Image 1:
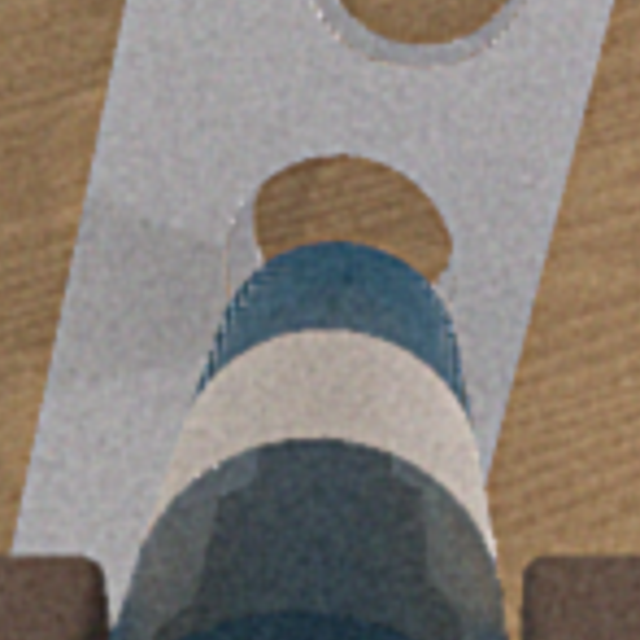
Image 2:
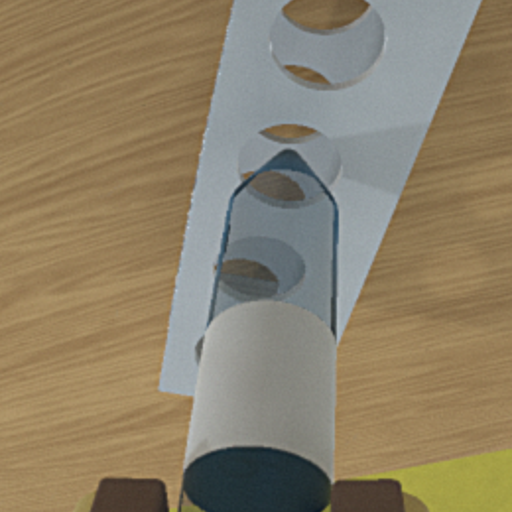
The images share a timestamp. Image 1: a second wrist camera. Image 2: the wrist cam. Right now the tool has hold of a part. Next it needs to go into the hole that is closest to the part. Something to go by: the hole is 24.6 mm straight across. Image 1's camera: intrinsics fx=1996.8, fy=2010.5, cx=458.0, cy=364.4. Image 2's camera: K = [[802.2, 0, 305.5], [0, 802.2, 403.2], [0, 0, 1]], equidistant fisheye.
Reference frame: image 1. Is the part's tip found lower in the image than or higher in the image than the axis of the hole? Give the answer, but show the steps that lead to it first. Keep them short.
Tip at (340, 315), hole at (339, 270)
Gap along the axis ≈ 2.5 mm
Pushed straight in, it lands at (341, 310)
Its miss has a component of 39.3 px down in the image
Scale that way ≈ 9.33 px/mm
Offset = 39.3 / 9.33 = 4.2 mm
So: lower
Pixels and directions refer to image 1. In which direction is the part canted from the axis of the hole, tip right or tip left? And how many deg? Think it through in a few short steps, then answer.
Tip at (340, 315)
50 mm back along its center line: (329, 448)
If it were straight, that would be at (304, 447)
The difference has a component of 24.8 px right
At about 12.41 px/mm, that's 24.8 / 12.41 = 2.0 mm
Its rear end leans asin(2.0 / 50) = 2° that way, so its tip points left
So: 2° left
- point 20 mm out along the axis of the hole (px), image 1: (327, 310)
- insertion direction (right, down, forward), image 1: [0.00, -0.24, 0.97]
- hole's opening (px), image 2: (289, 167)
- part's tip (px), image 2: (288, 159)
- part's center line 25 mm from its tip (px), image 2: (281, 227)
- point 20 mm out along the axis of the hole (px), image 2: (288, 220)
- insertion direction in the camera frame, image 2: [0.00, -0.79, 0.62]
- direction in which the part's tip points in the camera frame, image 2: [0.04, -0.78, 0.62]
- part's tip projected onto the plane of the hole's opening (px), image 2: (288, 153)
